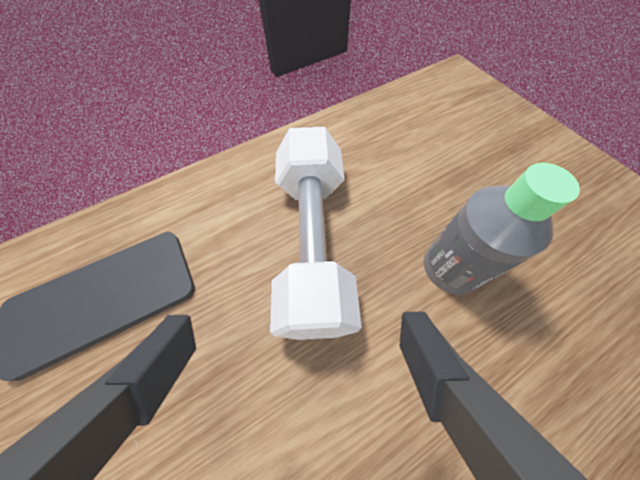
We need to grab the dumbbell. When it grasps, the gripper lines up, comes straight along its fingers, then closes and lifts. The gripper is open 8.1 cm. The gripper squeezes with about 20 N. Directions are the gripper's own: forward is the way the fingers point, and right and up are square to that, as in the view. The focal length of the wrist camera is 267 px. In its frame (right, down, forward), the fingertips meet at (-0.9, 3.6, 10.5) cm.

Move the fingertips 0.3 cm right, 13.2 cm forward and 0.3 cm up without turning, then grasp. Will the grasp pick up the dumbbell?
No.
